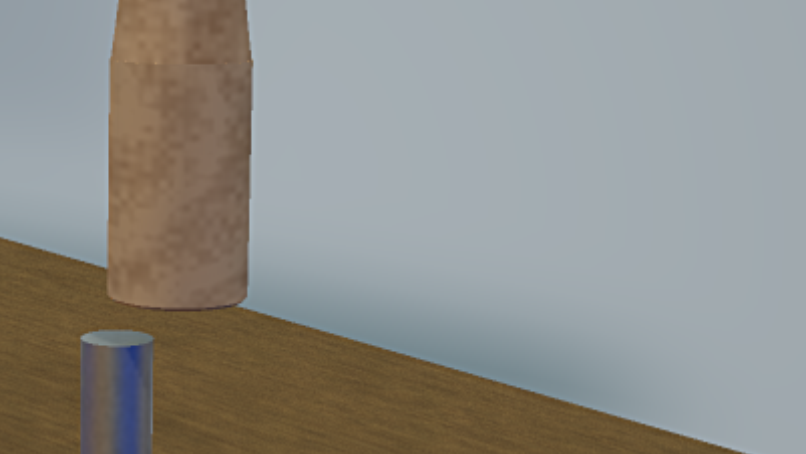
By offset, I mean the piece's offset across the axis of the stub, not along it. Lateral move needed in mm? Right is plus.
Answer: -5.1 mm
